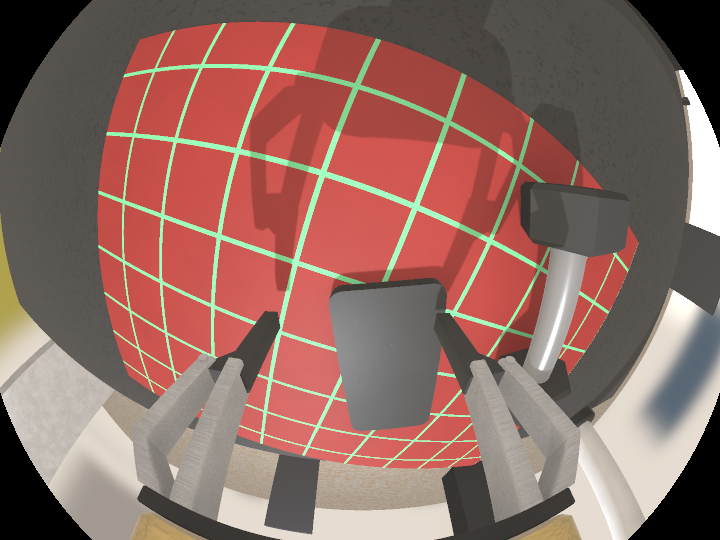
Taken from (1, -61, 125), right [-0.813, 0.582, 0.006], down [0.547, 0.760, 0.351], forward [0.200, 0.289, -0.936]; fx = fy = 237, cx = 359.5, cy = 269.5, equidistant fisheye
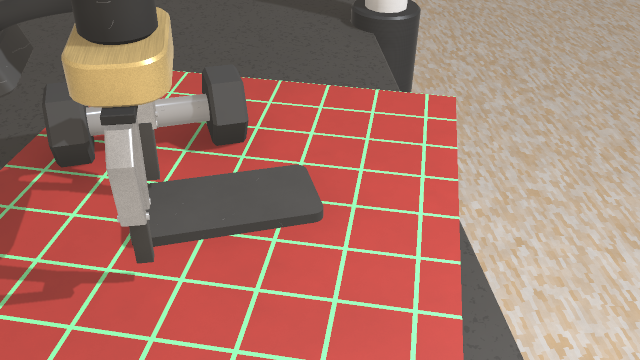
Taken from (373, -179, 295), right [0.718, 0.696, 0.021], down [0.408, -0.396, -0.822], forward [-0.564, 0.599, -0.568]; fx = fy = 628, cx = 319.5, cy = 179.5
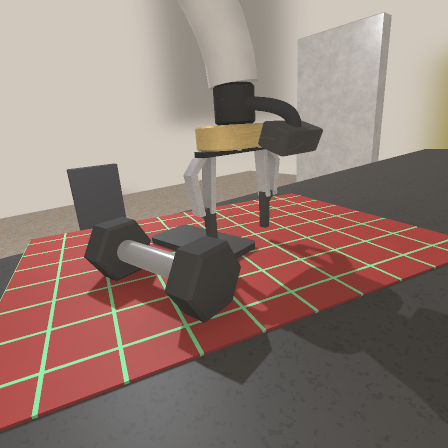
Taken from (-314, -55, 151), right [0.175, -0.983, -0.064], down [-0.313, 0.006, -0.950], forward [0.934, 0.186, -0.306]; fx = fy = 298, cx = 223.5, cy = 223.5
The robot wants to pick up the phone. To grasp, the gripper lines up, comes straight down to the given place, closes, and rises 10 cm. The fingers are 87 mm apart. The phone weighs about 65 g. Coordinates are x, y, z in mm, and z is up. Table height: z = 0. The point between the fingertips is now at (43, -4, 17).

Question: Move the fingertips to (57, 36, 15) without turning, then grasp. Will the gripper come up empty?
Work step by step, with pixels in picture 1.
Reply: Open fingertips: (308, 370) and (440, 368)
Their height above the table: 15 mm
Way in: clear.
Between the pads: nothing. They close 7 mm short of it.
Answer: Yes
